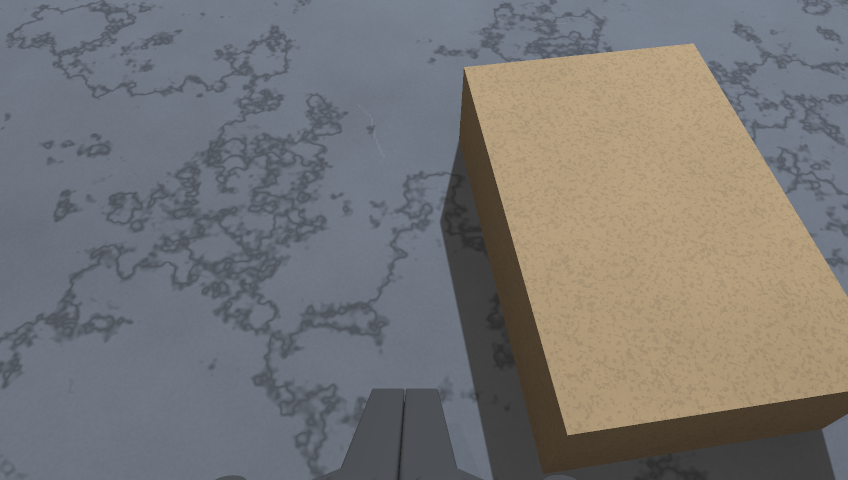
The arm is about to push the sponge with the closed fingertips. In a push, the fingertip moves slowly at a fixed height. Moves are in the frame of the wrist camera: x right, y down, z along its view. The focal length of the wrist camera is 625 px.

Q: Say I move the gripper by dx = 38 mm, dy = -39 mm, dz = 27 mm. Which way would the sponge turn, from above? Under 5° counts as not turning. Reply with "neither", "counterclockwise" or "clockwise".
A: neither

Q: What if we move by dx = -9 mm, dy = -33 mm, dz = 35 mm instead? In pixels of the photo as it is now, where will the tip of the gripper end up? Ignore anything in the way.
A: (372, 259)

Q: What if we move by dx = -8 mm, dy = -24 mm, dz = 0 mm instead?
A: (360, 314)

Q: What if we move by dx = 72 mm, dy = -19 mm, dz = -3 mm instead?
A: (799, 345)

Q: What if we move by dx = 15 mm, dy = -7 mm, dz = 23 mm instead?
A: (475, 377)
